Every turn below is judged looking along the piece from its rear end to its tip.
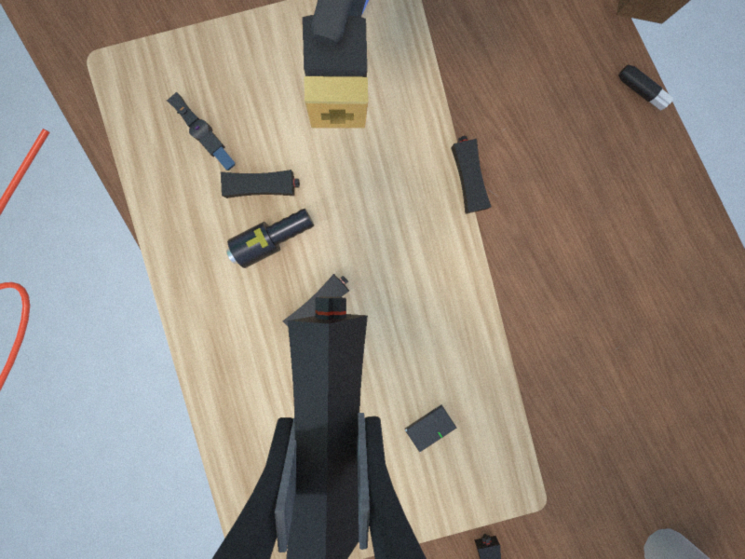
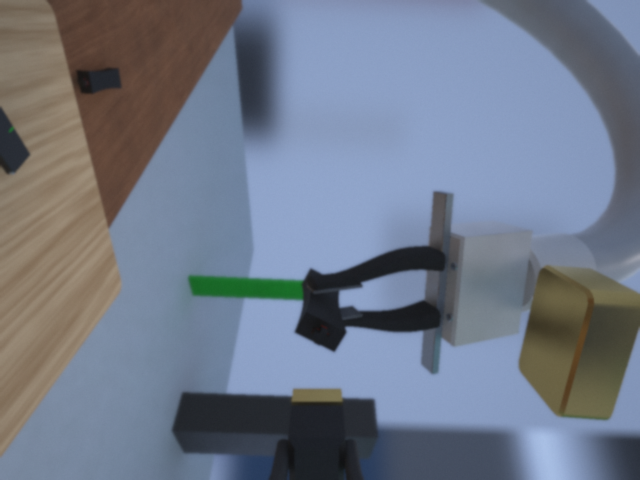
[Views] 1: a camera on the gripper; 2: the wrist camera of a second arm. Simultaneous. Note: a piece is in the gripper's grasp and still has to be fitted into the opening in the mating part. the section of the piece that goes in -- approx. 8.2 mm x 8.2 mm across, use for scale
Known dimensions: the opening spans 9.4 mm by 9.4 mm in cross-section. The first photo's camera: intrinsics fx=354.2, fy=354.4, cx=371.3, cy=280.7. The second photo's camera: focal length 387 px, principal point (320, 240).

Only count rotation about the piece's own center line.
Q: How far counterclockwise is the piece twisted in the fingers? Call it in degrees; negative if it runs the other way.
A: 28
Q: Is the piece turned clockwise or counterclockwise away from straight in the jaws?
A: counterclockwise
